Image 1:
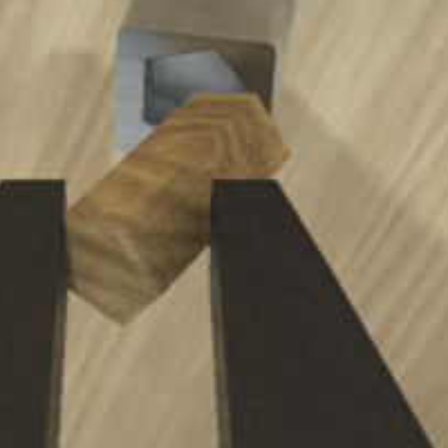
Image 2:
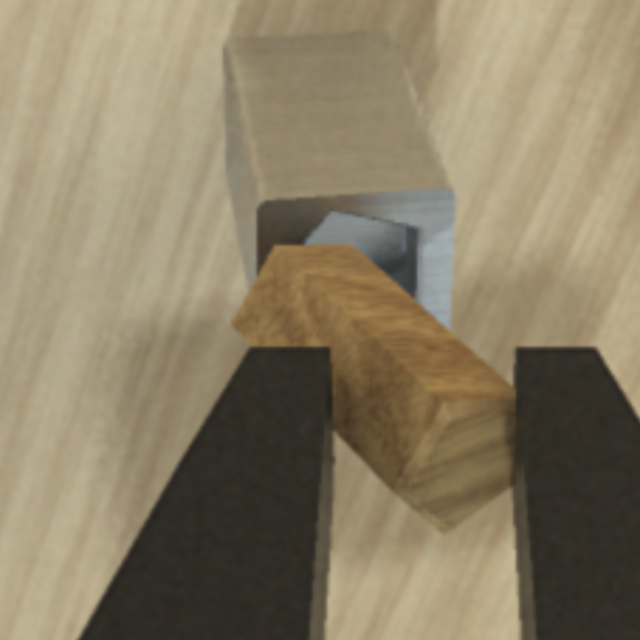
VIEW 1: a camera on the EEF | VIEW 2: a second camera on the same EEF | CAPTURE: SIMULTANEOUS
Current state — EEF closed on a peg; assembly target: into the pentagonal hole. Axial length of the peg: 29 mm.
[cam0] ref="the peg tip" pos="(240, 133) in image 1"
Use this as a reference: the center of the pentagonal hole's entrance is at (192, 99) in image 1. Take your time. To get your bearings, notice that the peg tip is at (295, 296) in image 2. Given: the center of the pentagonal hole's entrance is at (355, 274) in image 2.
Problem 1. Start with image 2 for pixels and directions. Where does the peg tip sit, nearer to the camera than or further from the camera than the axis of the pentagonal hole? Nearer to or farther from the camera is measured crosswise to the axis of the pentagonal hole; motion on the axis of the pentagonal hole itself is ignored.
Nearer

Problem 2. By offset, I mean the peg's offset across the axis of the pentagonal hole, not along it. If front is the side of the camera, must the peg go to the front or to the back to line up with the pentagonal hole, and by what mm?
To the back, 2.2 mm.

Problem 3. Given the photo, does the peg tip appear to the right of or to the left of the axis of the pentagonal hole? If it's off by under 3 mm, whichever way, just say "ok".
Left

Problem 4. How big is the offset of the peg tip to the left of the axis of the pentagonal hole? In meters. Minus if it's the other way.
0.0058

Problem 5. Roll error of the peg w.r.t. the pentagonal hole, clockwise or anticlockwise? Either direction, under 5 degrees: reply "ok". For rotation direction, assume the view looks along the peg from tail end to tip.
ok

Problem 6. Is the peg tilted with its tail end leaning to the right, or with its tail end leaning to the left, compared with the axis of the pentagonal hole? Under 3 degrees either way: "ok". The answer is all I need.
Right

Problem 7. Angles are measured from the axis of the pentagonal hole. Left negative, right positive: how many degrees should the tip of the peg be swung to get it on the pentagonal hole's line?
22°
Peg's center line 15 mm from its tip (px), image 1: (171, 202)
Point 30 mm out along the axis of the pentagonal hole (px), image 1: (147, 264)
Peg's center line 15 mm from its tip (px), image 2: (381, 380)
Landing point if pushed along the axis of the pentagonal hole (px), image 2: (289, 271)
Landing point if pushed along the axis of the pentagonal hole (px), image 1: (244, 113)
